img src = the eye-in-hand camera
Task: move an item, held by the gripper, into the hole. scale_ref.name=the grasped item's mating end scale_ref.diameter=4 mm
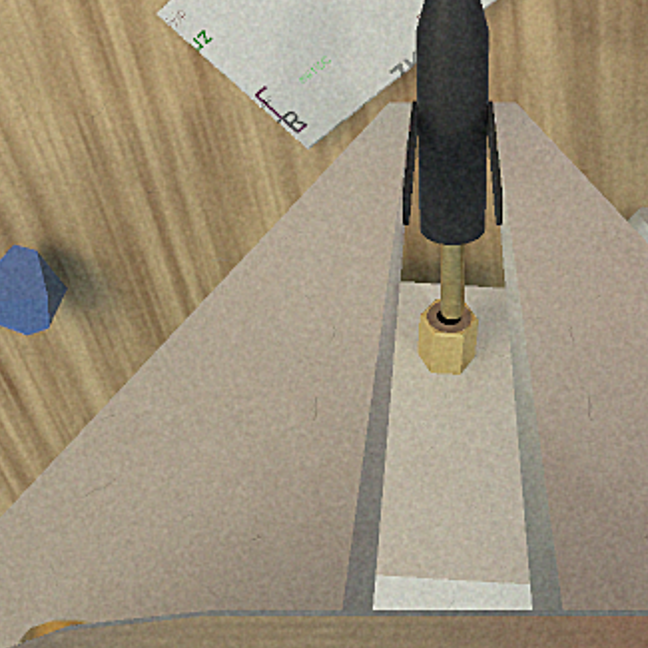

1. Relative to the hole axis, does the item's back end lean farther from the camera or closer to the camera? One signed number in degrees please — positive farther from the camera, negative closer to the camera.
+5

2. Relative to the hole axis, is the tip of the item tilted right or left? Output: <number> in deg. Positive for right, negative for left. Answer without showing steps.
+4

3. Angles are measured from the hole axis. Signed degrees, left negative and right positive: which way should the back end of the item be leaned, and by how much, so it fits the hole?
+4°

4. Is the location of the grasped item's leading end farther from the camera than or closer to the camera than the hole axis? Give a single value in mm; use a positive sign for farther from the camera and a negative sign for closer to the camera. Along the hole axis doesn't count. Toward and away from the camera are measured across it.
-7.1

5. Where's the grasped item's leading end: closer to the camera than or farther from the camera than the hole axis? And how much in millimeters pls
7.1 mm closer

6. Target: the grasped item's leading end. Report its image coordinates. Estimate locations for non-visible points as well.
(452, 314)

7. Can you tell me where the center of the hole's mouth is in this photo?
(449, 316)

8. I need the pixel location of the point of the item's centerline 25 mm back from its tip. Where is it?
(452, 190)

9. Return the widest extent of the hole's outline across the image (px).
25

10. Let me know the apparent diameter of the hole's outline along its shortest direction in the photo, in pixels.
18

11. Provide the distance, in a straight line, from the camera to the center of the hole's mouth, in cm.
15.9 cm

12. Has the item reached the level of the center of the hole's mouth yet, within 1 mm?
No

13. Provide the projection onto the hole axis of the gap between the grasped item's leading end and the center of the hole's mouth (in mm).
7.4

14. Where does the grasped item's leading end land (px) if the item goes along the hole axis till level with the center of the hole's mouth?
(450, 344)
